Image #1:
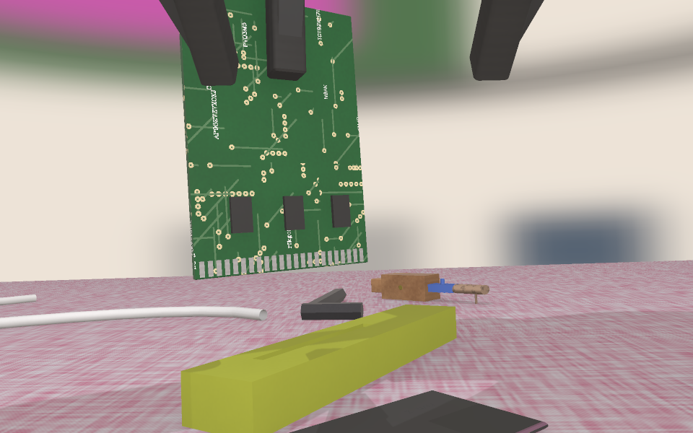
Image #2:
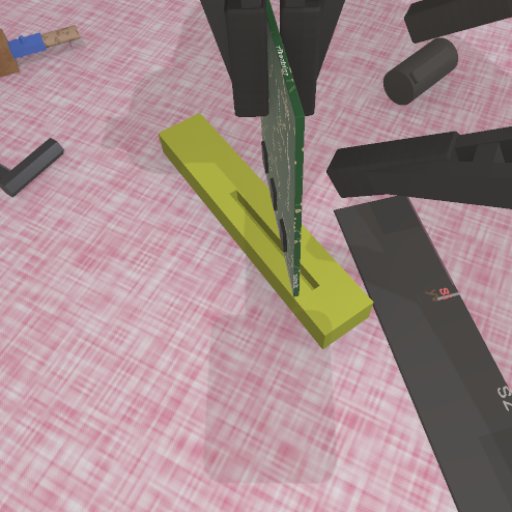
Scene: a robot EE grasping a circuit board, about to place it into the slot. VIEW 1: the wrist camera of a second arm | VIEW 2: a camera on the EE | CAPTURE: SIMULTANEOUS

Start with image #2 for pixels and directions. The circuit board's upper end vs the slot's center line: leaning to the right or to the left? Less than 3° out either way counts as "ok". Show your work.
Leading end at (280, 227)
50 mm back along its center line: (276, 102)
If it were straight, that would be at (279, 97)
The difference has a component of 2.9 px to the left
At about 4.51 px/mm, that's 2.9 / 4.51 = 0.6 mm
Its upper end leans asin(0.6 / 50) = 1° that way, so its leading end points to the right
So: ok

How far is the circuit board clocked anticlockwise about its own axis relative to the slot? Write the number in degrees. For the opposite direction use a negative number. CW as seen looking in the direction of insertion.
-25

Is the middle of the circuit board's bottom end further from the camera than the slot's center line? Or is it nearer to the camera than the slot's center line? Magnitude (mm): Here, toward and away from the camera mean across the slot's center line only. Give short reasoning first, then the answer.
Image #2: leading end at (280, 227), slot at (271, 236)
Image #1: leading end at (288, 270), slot at (320, 338)
Let g be the gap along the axis, d the offset away from image #2's camera, and s the offset to the right in image #2
s ≈ 2.8 mm
In image #2 it looks 2.9 mm out along the axis: 0.56 g + 0.83 d - 0.01 s = 2.9
In image #1 it looks 17.1 mm out along the axis: 0.98 g + 0.06 d - 0.18 s = 17.1
Solving: g = 18.5 mm, d = -9.0 mm
So: Nearer, 9.0 mm

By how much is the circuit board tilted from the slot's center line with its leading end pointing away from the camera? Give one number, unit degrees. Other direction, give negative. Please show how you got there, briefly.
Leading end at (280, 227)
50 mm back along its center line: (276, 102)
If it were straight, that would be at (279, 97)
The difference has a component of 4.4 px nearer to the camera
At about 3.09 px/mm, that's 4.4 / 3.09 = 1.4 mm
Its upper end leans asin(1.4 / 50) = 2° that way, so its leading end points further from the camera
So: 2

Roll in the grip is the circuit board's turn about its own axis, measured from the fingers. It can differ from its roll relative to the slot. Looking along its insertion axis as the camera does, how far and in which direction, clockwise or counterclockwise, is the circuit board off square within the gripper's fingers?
It's 10° counterclockwise off square in the fingers.

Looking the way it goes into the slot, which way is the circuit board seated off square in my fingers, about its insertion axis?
Counterclockwise
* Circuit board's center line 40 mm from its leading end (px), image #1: (278, 112)
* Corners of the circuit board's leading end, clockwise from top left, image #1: (195, 279), (363, 262), (366, 262), (197, 279)
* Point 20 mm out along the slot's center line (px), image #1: (318, 262)
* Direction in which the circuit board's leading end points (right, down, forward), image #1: [0.07, 1.00, -0.04]
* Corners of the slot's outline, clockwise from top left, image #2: (229, 193), (236, 189), (319, 285), (312, 290)
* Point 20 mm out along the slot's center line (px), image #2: (270, 200)
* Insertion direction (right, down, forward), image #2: [0.03, 0.54, 0.84]
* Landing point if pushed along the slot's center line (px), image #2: (280, 258)
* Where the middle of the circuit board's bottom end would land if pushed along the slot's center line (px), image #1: (291, 344)
